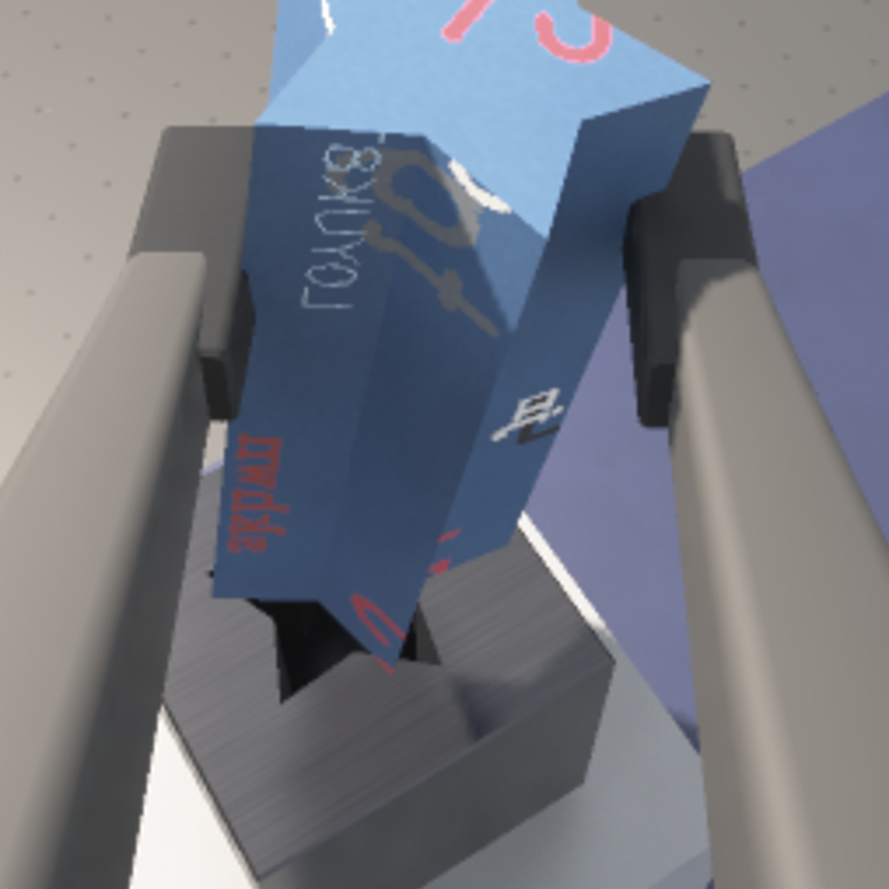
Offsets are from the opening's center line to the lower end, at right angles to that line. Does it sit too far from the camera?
No.
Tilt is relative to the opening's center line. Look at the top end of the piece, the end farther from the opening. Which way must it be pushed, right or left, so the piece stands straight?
Left
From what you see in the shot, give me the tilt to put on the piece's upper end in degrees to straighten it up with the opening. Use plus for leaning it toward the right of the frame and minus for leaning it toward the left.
-10°
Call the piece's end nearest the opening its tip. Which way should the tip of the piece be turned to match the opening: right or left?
Right
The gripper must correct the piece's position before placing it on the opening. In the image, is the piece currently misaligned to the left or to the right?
To the right
